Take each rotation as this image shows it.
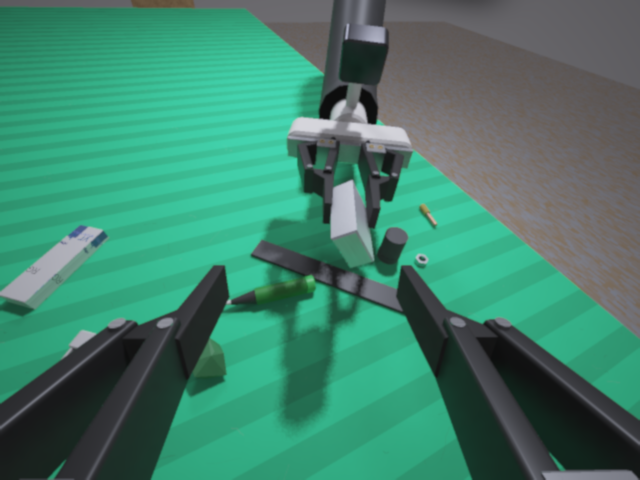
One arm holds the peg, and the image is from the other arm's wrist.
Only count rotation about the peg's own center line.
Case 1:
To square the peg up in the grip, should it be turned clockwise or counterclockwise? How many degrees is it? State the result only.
clockwise, 32°
